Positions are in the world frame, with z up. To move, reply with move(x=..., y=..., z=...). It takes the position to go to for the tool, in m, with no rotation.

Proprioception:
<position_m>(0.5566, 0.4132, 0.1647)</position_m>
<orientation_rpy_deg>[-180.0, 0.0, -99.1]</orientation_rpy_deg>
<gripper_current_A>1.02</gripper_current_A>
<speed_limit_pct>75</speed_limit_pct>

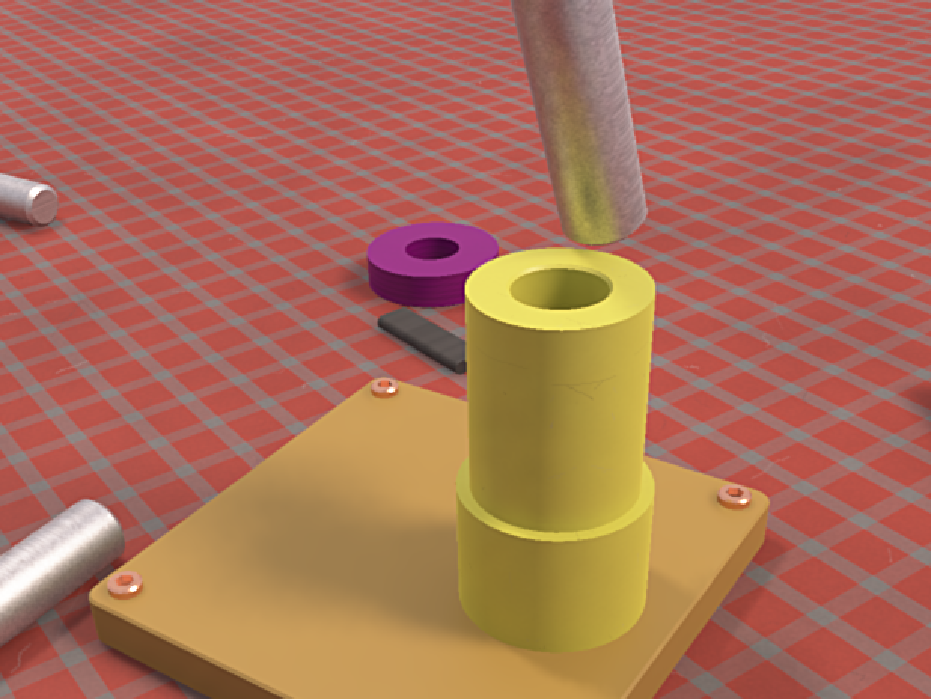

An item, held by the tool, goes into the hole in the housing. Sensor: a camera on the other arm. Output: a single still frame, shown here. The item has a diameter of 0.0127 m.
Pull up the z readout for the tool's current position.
0.1647
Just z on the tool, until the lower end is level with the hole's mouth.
move(x=0.5566, y=0.4132, z=0.1630)
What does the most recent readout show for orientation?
[-180.0, 0.0, -99.1]
